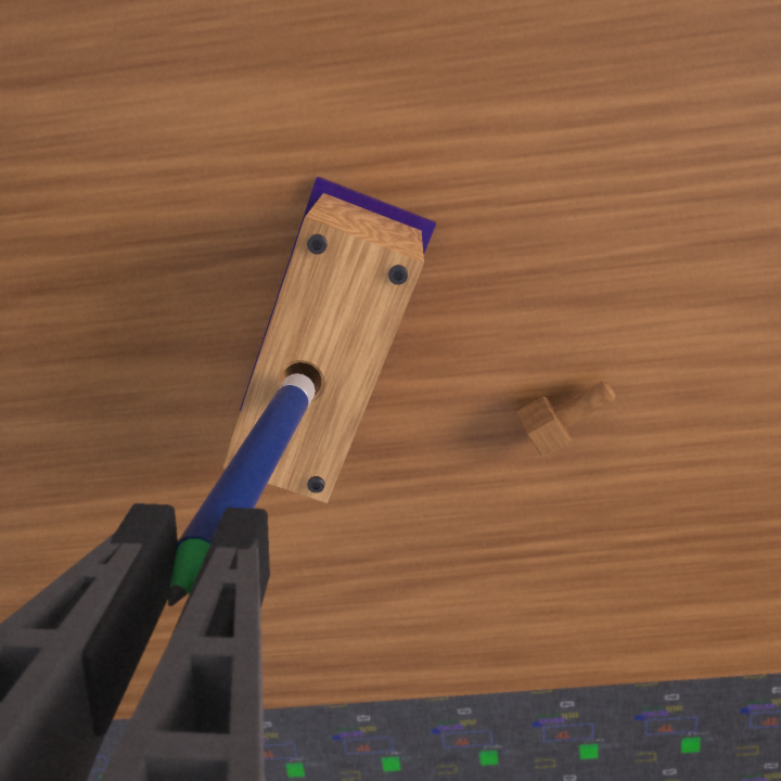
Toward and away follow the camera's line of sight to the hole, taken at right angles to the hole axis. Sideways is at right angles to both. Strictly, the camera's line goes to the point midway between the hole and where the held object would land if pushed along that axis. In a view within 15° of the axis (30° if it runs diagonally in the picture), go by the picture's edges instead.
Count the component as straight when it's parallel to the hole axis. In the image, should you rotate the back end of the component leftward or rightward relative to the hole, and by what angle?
Rightward, 5°
